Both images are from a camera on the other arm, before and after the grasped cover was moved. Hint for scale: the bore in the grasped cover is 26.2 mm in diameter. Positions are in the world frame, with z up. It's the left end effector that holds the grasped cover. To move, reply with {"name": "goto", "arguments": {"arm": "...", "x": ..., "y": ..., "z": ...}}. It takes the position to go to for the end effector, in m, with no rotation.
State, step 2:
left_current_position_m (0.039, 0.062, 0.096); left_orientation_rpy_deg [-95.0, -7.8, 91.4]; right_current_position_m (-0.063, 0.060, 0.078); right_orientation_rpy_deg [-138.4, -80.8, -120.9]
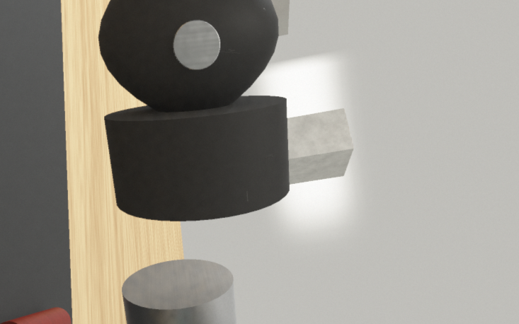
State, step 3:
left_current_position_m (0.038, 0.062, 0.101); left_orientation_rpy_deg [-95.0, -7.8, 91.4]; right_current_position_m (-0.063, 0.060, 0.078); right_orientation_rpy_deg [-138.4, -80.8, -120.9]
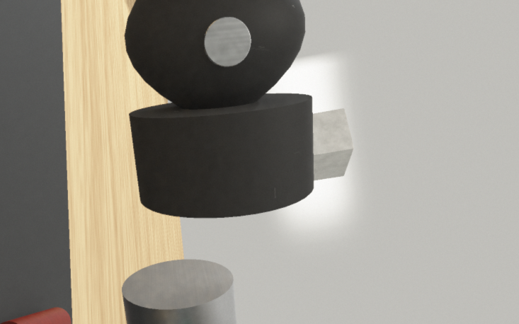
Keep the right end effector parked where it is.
{"name": "goto", "arguments": {"arm": "right", "x": -0.063, "y": 0.060, "z": 0.078}}
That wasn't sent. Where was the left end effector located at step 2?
(0.039, 0.062, 0.096)
